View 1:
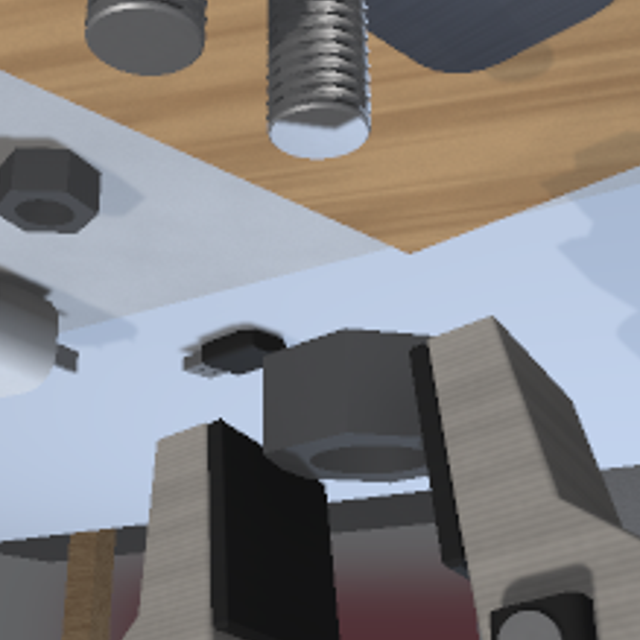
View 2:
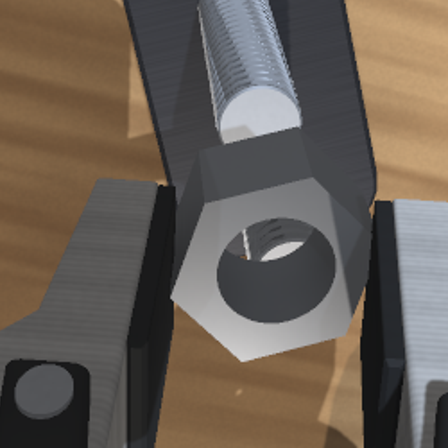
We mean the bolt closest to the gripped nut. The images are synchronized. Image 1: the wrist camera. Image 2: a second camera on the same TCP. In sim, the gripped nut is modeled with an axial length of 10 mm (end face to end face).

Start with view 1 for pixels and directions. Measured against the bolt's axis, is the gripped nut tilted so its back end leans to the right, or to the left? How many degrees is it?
0°
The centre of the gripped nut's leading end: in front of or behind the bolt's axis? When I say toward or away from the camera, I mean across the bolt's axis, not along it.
Behind
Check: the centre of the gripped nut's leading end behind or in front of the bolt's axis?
Behind
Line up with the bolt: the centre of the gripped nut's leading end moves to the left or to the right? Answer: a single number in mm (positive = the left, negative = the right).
4.5
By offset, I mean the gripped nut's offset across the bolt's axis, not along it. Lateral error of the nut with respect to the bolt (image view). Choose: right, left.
Right
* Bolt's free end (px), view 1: (319, 134)
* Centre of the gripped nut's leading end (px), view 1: (367, 362)
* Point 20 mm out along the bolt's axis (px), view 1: (322, 300)
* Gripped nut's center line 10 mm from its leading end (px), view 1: (371, 458)
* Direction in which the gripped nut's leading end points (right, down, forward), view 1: [0.00, -0.92, 0.40]
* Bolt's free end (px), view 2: (260, 125)
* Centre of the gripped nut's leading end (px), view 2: (264, 212)
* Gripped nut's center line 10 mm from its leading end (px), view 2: (276, 270)
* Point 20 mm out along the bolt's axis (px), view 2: (280, 212)
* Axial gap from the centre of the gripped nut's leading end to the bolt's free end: 26.2 mm
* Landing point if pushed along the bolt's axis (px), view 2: (241, 96)
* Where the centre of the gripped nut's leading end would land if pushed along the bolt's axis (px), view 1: (359, 144)
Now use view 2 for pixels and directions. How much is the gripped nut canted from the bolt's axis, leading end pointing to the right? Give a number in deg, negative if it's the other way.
0
